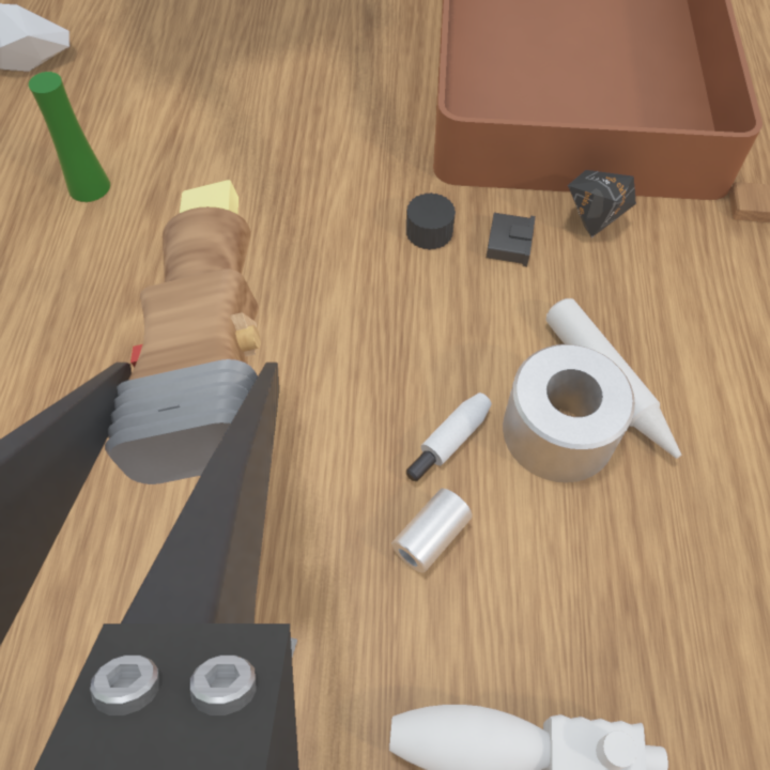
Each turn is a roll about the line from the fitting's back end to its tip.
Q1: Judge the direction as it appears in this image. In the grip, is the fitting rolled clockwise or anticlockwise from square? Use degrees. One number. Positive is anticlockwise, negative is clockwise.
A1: +13

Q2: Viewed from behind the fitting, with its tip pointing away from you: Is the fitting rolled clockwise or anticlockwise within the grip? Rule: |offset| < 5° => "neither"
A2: anticlockwise

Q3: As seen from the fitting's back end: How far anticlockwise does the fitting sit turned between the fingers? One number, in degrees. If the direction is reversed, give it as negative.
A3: +13

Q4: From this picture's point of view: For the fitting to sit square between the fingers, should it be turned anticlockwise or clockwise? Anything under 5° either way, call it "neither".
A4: clockwise
